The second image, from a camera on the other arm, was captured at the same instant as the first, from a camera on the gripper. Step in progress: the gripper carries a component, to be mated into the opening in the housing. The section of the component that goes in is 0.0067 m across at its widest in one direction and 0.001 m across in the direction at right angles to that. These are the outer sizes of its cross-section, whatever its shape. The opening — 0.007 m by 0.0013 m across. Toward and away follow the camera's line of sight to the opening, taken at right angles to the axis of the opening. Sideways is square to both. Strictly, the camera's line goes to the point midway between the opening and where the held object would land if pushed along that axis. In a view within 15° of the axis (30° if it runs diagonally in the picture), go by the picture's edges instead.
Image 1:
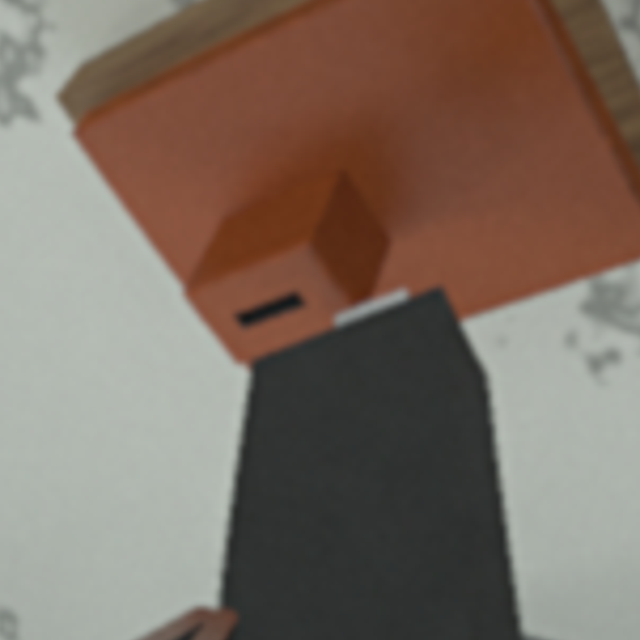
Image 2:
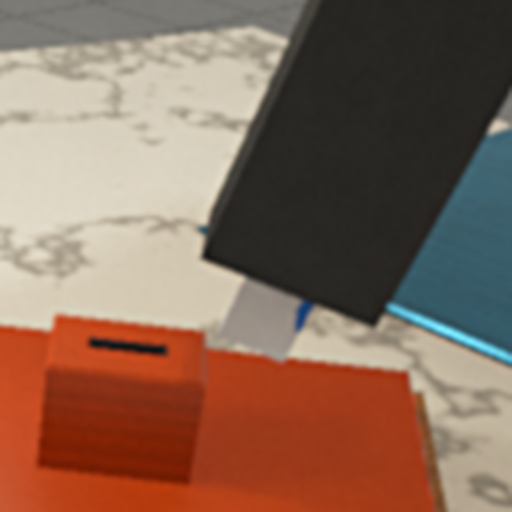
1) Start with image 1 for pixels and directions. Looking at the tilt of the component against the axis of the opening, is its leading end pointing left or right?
Left
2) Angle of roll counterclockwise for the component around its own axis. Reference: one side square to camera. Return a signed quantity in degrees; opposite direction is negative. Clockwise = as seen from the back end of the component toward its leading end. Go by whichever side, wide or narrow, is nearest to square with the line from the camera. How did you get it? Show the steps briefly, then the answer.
Across its leading end, its midline runs from (337, 321) to (408, 292)
Square to the camera, that would run from (333, 305) to (412, 308)
So it's rolled about 27° counterclockwise
So: 27
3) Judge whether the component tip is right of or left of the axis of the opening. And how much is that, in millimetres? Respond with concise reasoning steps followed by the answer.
Leading end at (372, 307), opening at (269, 310)
Gap along the axis ≈ 2.7 mm
Pushed straight in, it lands at (379, 287)
Its miss has a component of 93.8 px right
Scale that way ≈ 11.44 px/mm
Offset = 93.8 / 11.44 = 8.2 mm
So: Right, 8.2 mm
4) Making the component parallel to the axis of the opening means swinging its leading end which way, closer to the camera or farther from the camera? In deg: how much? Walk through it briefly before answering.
Leading end at (372, 307)
30 mm back along its center line: (368, 557)
If it were straight, that would be at (281, 593)
The difference has a component of 52.8 px closer to the camera
At about 8.97 px/mm, that's 52.8 / 8.97 = 5.9 mm
Its back end leans asin(5.9 / 30) = 11° that way, so its leading end points farther from the camera
So: Closer, 11°
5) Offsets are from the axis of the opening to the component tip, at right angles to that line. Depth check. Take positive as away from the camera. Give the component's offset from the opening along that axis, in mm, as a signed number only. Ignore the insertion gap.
-7.5
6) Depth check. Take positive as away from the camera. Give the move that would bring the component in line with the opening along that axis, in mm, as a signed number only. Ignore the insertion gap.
+7.5
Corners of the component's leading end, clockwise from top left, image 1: (334, 316), (406, 288), (411, 297), (339, 325)
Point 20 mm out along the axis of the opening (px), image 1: (200, 475)
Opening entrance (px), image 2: (128, 346)
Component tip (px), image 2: (250, 346)
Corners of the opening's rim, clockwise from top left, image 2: (91, 338), (165, 346), (165, 354), (90, 346)
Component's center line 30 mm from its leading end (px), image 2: (398, 57)
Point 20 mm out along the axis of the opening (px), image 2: (153, 156)
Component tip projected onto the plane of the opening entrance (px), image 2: (245, 370)
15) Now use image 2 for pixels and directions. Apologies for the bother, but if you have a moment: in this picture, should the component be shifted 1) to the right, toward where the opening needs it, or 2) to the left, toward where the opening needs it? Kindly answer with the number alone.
2
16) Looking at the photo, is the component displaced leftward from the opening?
No
